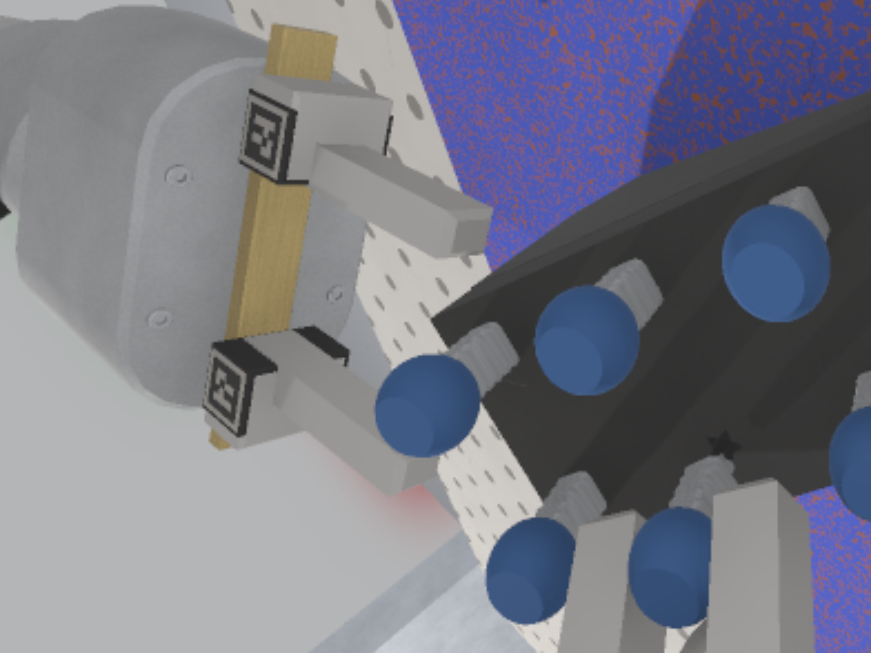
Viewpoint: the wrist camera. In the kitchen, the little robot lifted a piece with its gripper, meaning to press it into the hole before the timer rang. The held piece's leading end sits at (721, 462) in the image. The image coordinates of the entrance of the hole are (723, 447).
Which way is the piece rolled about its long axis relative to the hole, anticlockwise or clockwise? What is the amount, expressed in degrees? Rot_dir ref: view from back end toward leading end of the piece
anticlockwise, 5 deg

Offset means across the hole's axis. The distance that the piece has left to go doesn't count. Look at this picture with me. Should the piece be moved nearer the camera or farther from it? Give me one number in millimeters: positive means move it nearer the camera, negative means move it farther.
+2.0 mm

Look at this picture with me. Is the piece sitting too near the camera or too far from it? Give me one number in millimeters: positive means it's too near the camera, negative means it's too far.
-2.0 mm
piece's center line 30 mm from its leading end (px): (667, 593)
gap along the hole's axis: 1.4 mm
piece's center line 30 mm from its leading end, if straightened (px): (667, 593)
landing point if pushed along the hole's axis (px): (723, 457)
